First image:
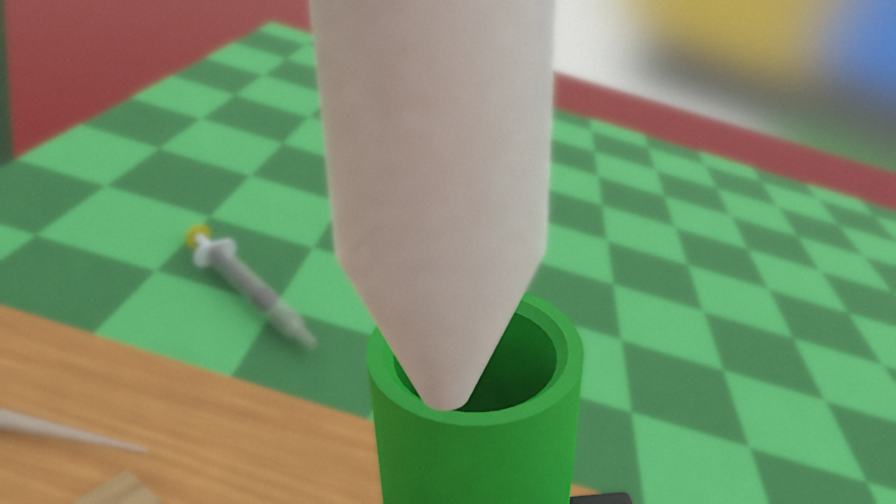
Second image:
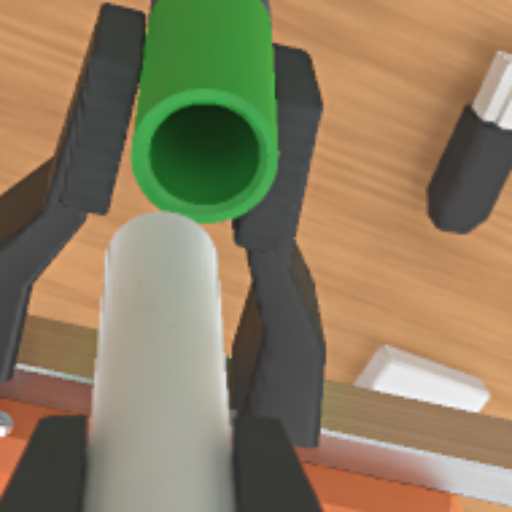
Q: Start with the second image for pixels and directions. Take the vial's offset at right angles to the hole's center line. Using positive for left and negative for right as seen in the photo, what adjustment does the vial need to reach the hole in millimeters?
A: -4.4 mm
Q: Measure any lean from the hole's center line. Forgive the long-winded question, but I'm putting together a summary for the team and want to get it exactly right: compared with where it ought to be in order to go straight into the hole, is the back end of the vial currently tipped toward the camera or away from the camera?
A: Toward
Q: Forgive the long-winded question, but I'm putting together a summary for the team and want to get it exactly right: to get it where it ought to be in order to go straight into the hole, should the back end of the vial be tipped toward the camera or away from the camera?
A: Away
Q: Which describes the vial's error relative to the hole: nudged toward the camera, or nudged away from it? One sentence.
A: It's nudged away from the camera.
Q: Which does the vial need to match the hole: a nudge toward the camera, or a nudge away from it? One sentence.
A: It needs a nudge toward the camera.
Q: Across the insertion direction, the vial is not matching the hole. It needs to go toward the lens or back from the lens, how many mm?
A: Toward the lens, 7.5 mm.
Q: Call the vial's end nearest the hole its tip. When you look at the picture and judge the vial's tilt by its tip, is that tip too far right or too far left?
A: The tip is too far left.
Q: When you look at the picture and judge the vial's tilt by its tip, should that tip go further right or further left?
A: The tip should go further right.
